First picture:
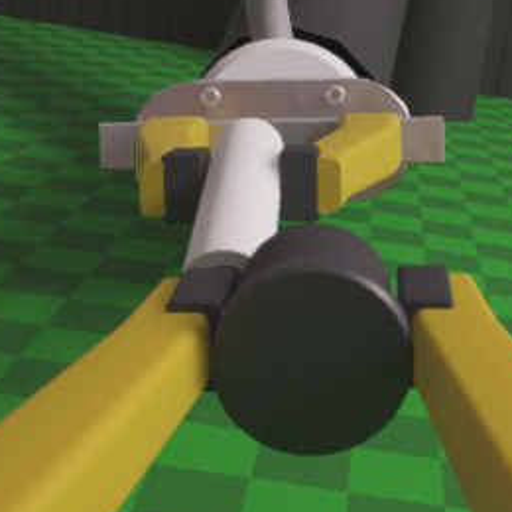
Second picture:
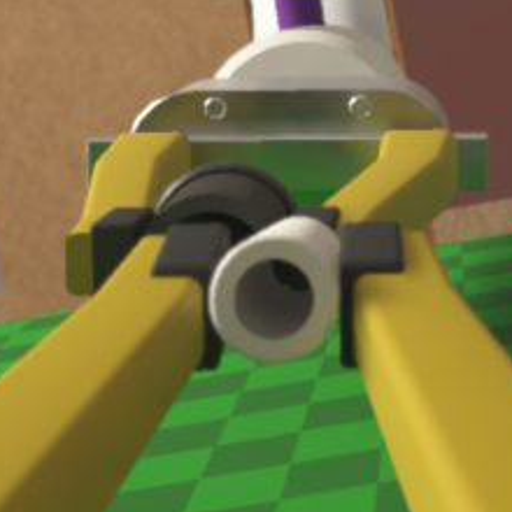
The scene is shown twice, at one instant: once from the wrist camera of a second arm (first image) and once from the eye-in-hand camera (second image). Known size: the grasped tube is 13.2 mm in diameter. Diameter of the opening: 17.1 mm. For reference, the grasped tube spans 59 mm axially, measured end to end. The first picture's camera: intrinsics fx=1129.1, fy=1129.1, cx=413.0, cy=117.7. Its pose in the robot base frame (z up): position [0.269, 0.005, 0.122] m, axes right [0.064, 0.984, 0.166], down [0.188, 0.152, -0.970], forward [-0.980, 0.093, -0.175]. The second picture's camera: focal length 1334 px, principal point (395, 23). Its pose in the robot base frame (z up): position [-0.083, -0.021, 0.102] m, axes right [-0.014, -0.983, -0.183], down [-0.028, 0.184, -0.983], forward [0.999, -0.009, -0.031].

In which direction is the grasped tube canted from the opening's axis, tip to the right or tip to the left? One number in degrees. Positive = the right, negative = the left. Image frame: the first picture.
2
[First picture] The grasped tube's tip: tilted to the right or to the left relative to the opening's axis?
Right
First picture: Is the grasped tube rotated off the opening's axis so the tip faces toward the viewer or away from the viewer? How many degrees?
8° away
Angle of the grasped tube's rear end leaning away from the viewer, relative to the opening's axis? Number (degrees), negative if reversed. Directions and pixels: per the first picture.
-8
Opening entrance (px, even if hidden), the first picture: (315, 296)
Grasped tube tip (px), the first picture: (225, 290)
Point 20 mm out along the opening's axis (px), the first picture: (316, 255)
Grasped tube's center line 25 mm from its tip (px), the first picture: (237, 220)
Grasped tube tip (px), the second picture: (299, 262)
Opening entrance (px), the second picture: (211, 268)
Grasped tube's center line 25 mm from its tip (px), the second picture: (290, 275)
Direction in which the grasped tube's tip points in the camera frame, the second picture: [-0.03, 0.11, 0.99]
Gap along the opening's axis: 1 mm
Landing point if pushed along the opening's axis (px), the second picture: (300, 261)
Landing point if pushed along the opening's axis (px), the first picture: (224, 293)
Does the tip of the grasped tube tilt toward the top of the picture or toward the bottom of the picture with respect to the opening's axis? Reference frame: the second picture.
Down
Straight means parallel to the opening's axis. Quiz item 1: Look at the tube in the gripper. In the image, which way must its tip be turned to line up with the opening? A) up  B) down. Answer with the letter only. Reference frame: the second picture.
A
